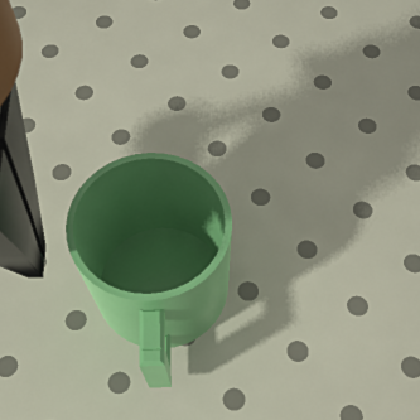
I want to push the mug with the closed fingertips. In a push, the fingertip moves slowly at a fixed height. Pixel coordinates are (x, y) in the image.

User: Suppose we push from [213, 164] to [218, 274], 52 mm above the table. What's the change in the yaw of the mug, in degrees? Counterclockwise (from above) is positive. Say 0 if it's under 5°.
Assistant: -40
